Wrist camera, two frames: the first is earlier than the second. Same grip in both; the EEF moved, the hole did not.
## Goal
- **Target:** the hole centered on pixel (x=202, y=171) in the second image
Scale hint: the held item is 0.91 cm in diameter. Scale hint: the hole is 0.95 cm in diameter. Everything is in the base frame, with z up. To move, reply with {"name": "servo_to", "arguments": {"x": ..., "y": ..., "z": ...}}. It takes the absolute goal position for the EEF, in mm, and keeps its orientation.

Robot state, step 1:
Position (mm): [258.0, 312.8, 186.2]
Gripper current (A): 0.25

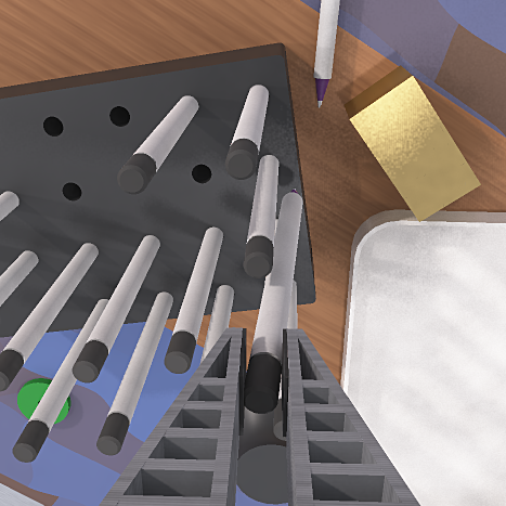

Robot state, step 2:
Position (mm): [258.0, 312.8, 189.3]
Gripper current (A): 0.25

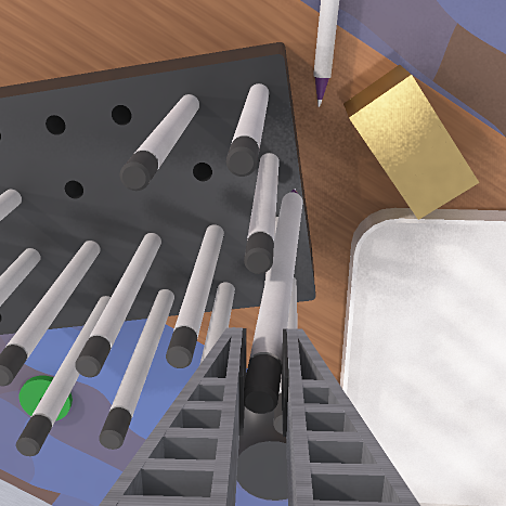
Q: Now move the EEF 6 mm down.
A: {"name": "servo_to", "arguments": {"x": 258.0, "y": 312.8, "z": 183.3}}
